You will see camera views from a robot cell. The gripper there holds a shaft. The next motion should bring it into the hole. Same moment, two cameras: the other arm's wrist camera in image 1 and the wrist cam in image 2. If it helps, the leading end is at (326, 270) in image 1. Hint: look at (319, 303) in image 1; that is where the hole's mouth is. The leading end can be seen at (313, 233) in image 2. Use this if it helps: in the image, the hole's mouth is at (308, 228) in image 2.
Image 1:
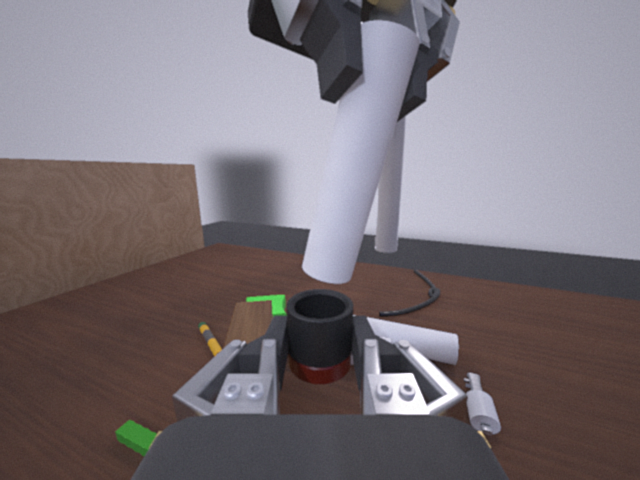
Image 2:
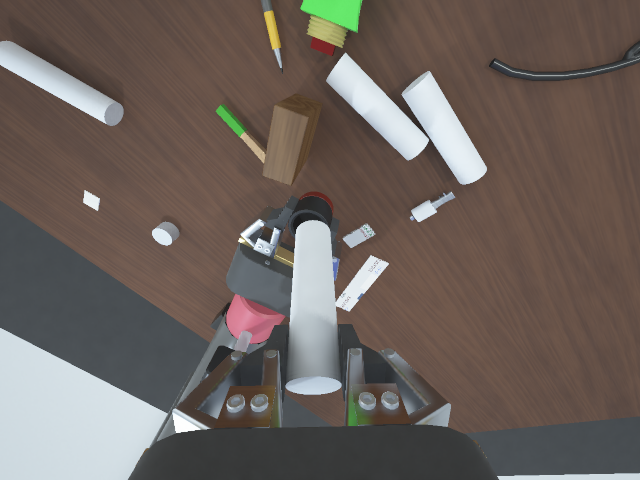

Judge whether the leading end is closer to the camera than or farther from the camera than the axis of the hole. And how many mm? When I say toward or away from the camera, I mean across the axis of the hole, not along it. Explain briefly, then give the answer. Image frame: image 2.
Image 2: leading end at (313, 233), hole at (308, 228)
Image 1: leading end at (326, 270), hole at (319, 303)
Let g be the gap along the axis, d the offset away from image 2's camera, and s the offset to the right in image 2
s ≈ 5.1 mm
In image 2 it looks 2.6 mm out along the axis: 0.57 g + 0.82 d - 0.02 s = 2.6
In image 1 it looks 17.0 mm out along the axis: 0.88 g - 0.47 d + 0.08 s = 17.0
Solving: g = 15.0 mm, d = -7.2 mm
Final answer: Closer, 7.2 mm

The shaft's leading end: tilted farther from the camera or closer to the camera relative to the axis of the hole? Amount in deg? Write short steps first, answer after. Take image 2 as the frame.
Leading end at (313, 233)
50 mm back along its center line: (313, 286)
If it were straight, that would be at (299, 277)
The difference has a component of 5.3 px farther from the camera
At about 1.11 px/mm, that's 5.3 / 1.11 = 4.8 mm
Its tail end leans asin(4.8 / 50) = 6° that way, so its leading end points closer to the camera
Final answer: Closer, 6°

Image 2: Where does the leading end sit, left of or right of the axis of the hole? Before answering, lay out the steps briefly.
Leading end at (313, 233), hole at (308, 228)
Gap along the axis ≈ 15.0 mm
Pushed straight in, it lands at (316, 223)
Its miss has a component of 6.1 px right
Scale that way ≈ 1.2 px/mm
Offset = 6.1 / 1.2 = 5.1 mm
Final answer: Right

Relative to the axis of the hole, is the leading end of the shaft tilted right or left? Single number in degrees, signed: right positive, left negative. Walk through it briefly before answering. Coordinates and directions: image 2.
Leading end at (313, 233)
50 mm back along its center line: (313, 286)
If it were straight, that would be at (299, 277)
The difference has a component of 16.4 px right
At about 1.57 px/mm, that's 16.4 / 1.57 = 10.4 mm
Its tail end leans asin(10.4 / 50) = 12° that way, so its leading end points left
Final answer: -12

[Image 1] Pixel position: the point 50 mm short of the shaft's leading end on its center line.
(350, 178)

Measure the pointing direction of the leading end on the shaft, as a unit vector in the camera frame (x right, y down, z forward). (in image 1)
[-0.22, 0.93, 0.30]

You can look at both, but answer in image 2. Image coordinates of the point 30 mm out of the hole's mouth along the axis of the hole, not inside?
(300, 249)

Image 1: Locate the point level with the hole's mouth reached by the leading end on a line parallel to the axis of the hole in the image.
(326, 296)

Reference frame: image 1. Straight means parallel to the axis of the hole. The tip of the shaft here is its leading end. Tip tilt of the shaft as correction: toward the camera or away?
As correction, the tip should be tilted 3° toward the camera.

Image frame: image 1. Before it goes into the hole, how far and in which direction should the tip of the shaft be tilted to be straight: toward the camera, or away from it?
3° toward the camera

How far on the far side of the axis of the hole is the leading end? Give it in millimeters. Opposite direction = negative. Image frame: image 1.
8.0

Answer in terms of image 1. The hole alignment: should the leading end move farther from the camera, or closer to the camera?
Closer

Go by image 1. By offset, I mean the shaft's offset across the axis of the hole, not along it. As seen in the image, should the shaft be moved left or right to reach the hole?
Left

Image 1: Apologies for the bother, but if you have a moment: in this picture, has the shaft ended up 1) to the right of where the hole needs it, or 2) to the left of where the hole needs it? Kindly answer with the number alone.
1
